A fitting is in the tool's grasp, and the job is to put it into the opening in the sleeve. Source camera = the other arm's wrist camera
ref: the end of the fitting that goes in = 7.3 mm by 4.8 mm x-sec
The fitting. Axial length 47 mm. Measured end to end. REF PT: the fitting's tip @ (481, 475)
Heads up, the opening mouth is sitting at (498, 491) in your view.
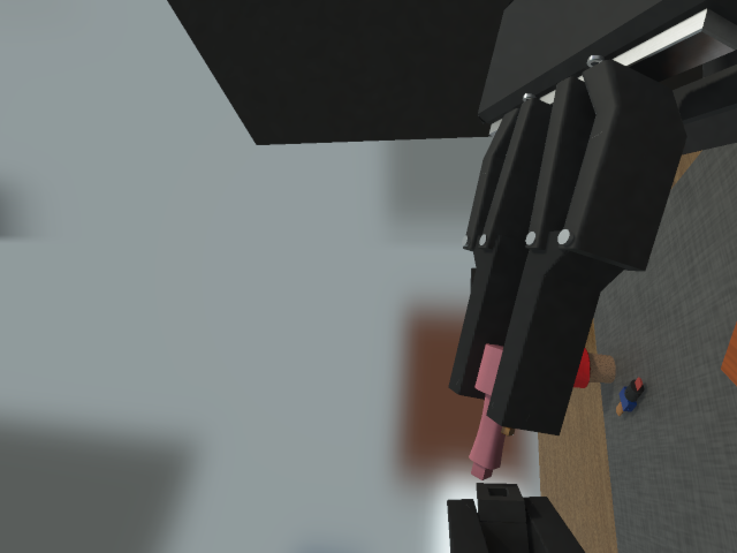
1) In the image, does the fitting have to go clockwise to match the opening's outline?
No.

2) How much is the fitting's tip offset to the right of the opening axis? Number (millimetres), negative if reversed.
-6

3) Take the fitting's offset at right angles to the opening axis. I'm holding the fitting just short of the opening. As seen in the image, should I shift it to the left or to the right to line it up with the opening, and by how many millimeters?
To the right, 6 mm

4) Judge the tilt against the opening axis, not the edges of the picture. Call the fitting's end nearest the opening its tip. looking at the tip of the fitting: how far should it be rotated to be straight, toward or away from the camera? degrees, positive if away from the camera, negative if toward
-5°

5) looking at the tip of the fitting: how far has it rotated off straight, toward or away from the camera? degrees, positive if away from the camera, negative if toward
+5°

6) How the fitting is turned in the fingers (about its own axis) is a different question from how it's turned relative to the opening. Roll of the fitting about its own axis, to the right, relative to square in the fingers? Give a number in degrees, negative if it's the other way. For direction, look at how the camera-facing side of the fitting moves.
32

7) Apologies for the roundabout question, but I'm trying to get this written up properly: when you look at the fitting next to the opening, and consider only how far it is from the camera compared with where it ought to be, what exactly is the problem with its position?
It's too far from the camera

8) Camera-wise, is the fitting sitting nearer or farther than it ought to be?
farther

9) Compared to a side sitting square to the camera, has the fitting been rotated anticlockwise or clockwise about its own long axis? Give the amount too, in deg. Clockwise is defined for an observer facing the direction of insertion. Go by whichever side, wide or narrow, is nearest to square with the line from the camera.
clockwise, 22°

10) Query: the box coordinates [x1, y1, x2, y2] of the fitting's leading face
[470, 470, 491, 480]

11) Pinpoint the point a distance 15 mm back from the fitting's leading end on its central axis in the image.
(491, 436)

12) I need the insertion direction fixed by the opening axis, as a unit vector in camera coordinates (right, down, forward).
[0.04, 0.98, -0.17]

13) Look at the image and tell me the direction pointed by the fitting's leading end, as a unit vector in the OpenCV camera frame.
[-0.25, 0.97, 0.00]

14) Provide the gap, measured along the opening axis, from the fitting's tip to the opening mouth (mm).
2 mm

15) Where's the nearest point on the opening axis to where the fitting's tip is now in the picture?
(498, 485)

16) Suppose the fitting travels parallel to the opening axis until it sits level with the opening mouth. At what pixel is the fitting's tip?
(481, 481)

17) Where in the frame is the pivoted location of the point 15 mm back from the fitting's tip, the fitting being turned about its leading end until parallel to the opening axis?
(477, 432)
